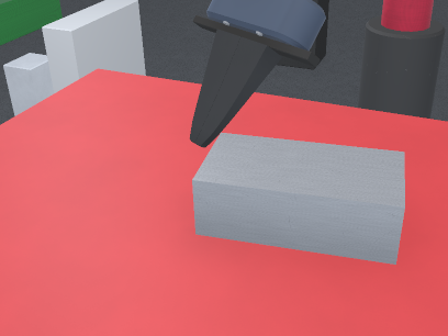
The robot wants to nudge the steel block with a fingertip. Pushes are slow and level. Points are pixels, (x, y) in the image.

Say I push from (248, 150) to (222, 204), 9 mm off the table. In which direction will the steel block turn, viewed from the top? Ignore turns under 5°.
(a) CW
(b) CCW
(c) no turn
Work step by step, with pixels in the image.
In the image, it goes mostly down.
The center of mass is at (300, 192). Projected to the push's height, it's at (300, 206).
The push's line passes left of the center of mass.
Pushing down, left of the center of mass, turns it counterclockwise.
Answer: b
